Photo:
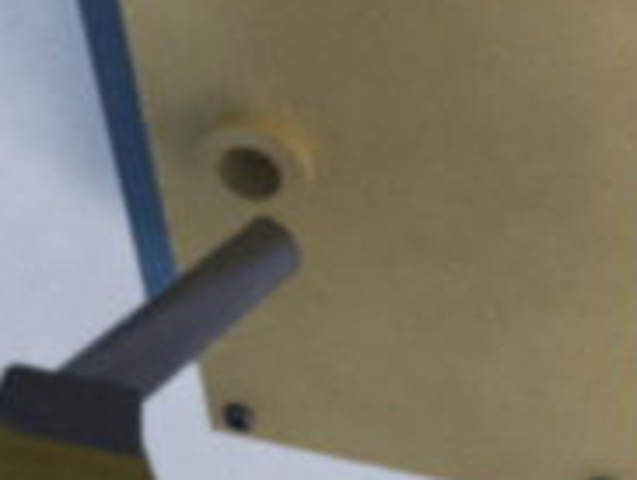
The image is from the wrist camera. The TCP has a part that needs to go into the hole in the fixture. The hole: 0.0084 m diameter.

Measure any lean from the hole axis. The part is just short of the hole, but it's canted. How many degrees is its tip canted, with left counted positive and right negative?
-26°

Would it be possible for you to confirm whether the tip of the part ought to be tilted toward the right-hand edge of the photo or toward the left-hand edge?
It ought to be tilted toward the left-hand edge.

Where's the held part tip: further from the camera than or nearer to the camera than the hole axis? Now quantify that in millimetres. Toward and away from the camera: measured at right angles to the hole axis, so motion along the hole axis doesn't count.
further, 1.9 mm
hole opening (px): [249, 173]
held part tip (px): [277, 244]
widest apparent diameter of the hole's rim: 69 px
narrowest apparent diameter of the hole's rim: 50 px
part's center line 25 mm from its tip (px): [122, 367]
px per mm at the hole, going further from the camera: 6.0
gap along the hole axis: 7.4 mm
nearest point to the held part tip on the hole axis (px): [234, 214]
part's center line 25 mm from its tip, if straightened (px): [220, 430]
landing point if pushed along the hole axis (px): [289, 202]
